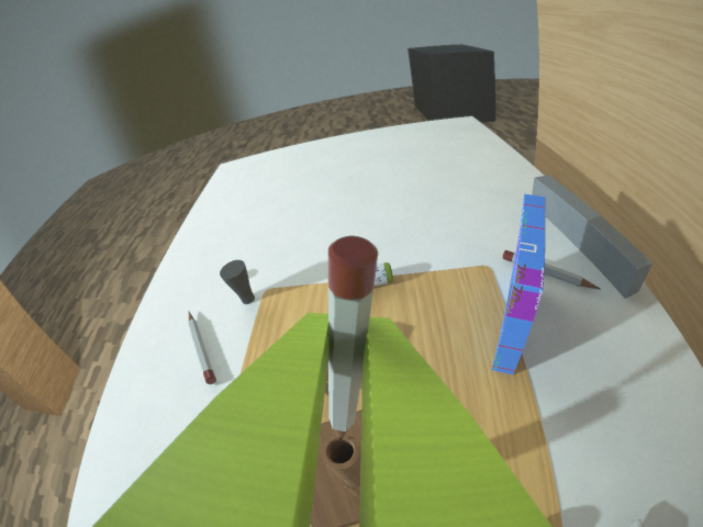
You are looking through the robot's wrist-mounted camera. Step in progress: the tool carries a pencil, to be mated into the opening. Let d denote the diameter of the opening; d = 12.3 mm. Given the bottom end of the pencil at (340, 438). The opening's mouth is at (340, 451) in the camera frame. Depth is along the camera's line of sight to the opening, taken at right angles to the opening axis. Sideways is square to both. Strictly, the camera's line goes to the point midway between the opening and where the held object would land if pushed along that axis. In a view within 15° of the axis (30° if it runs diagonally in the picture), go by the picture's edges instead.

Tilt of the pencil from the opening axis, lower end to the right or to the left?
left
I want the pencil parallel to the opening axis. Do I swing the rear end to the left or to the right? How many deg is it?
11° left
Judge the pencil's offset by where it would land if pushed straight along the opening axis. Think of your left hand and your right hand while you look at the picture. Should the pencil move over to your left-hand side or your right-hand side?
It should move over to the left-hand side.
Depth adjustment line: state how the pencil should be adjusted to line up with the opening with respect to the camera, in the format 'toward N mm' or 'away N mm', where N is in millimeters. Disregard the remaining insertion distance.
toward 4.8 mm
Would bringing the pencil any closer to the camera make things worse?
No
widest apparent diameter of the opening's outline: 26 px
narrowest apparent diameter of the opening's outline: 24 px
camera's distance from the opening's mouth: 16.4 cm
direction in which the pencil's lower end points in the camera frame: [-0.05, 0.77, 0.64]
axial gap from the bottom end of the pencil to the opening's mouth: 1.5 mm
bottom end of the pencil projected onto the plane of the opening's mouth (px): (341, 439)
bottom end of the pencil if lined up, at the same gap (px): (339, 450)
